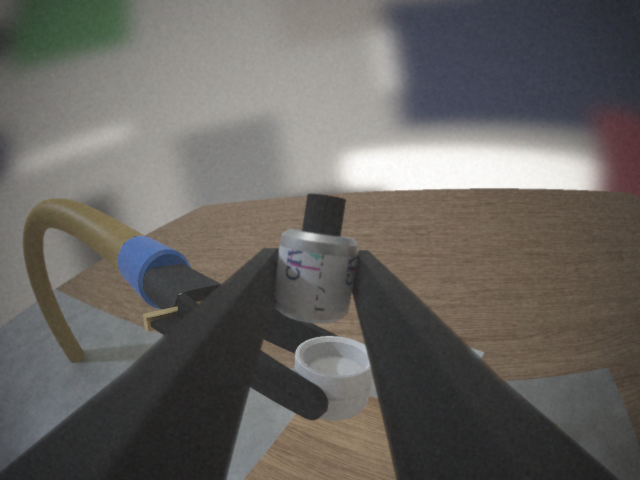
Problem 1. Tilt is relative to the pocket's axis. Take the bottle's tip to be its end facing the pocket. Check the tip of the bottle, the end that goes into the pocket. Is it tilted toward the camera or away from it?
Toward the camera
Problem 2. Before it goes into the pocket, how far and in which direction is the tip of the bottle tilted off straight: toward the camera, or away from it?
5° toward the camera
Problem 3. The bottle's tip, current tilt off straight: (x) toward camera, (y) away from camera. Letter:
x
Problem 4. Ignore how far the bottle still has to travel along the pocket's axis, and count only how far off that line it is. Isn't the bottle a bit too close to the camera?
Yes
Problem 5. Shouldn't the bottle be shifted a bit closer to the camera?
No
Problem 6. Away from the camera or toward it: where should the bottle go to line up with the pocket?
Away from it
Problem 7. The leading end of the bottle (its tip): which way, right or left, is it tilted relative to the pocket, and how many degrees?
Left, 4°
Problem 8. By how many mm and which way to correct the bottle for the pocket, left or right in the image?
11.1 mm right
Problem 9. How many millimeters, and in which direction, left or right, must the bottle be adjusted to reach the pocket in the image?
11.1 mm, right
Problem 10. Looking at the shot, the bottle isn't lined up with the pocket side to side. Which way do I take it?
Right
